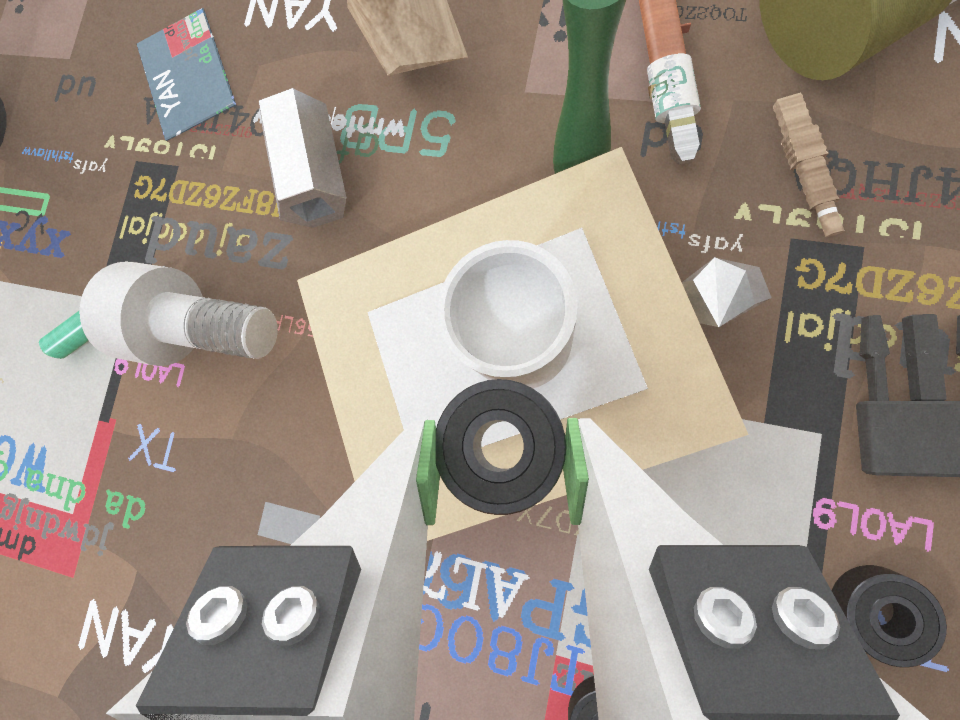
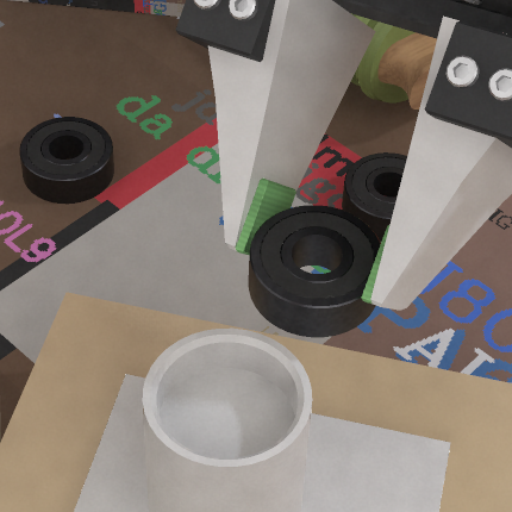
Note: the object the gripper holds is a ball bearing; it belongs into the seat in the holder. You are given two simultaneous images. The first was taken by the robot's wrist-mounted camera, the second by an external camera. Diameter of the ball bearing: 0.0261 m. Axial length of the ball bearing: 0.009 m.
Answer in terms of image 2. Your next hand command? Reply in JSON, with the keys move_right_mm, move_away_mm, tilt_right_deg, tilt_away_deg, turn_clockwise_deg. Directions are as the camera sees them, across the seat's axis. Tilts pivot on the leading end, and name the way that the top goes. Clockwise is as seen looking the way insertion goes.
{"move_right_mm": -15.3, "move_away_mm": -26.4, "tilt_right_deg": 0, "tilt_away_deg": 2, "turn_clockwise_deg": 0}
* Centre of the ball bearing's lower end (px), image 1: (504, 444)
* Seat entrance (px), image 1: (505, 307)
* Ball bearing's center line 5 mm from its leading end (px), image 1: (501, 445)
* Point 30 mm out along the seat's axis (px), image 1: (485, 261)
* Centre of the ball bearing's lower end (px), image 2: (314, 284)
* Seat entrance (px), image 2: (227, 394)
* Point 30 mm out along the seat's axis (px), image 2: (230, 290)
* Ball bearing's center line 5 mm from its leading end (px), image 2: (315, 268)
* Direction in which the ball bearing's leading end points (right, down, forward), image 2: [-0.04, 0.65, 0.76]
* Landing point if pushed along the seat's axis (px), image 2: (313, 291)
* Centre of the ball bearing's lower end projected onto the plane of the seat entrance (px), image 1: (505, 444)
